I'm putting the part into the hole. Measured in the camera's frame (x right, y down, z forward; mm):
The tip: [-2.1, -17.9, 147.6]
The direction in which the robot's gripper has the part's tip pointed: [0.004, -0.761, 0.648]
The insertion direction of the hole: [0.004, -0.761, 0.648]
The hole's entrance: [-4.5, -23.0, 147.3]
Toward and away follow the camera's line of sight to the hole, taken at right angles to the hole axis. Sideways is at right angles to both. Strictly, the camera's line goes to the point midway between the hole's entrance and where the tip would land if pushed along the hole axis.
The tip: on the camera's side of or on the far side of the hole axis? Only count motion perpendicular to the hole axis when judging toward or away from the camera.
far side
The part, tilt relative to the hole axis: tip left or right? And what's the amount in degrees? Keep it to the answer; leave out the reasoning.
0.0 degrees
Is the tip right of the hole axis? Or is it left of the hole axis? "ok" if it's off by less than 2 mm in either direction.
right
